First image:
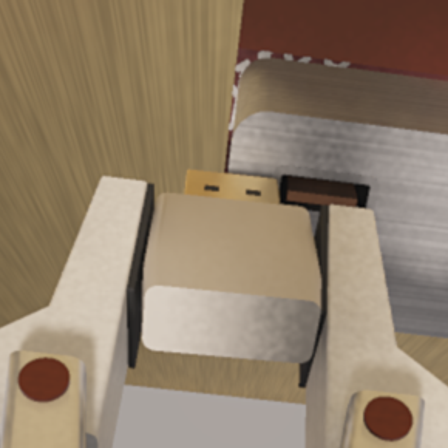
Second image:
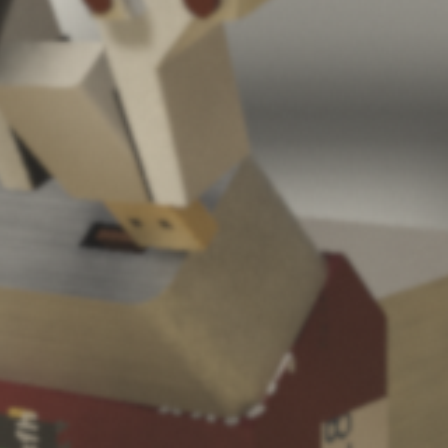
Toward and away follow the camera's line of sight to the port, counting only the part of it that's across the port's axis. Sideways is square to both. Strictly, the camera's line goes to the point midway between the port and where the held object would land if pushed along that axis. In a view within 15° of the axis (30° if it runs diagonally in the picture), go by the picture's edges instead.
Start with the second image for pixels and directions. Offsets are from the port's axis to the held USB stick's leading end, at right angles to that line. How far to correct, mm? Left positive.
6.6 mm
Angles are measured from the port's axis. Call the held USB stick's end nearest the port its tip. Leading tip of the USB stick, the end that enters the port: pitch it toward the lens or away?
Away
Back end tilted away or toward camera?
away
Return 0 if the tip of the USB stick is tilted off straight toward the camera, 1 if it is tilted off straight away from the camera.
0
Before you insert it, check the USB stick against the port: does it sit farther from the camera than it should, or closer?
Closer
